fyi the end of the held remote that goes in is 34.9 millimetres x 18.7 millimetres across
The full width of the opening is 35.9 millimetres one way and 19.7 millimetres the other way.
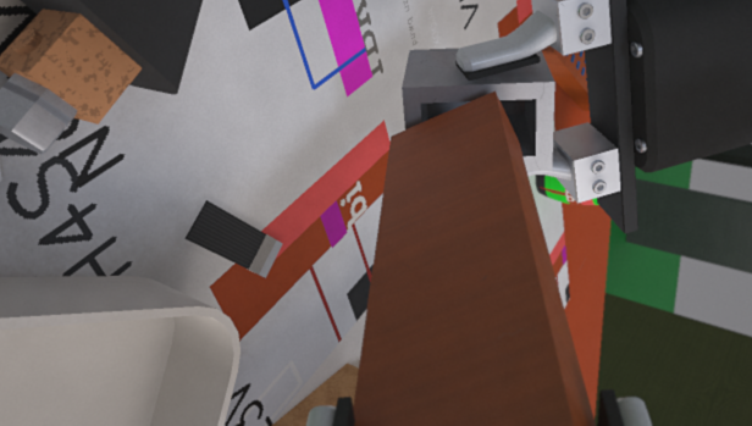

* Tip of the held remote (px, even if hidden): [455, 137]
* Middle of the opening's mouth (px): [479, 130]
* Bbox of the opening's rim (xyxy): [420, 98, 536, 160]
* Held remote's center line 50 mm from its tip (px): [461, 229]
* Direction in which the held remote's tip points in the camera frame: [-0.02, -0.44, 0.90]
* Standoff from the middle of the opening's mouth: 3.8 mm
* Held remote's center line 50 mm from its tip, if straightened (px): [455, 226]
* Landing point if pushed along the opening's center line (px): [455, 132]
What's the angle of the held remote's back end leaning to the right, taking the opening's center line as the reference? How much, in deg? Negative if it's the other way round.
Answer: 1
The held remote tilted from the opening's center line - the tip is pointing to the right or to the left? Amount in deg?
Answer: Left, 1°
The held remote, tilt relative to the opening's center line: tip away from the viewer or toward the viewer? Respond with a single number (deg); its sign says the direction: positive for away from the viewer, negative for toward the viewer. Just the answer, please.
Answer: -1
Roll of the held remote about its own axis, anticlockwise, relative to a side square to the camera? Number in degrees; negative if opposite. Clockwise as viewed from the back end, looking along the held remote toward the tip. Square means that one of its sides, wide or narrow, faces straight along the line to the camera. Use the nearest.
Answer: 21
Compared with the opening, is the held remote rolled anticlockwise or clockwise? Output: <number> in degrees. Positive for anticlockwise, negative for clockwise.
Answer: 23
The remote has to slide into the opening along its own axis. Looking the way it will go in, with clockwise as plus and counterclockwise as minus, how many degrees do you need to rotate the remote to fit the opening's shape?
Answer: +23°
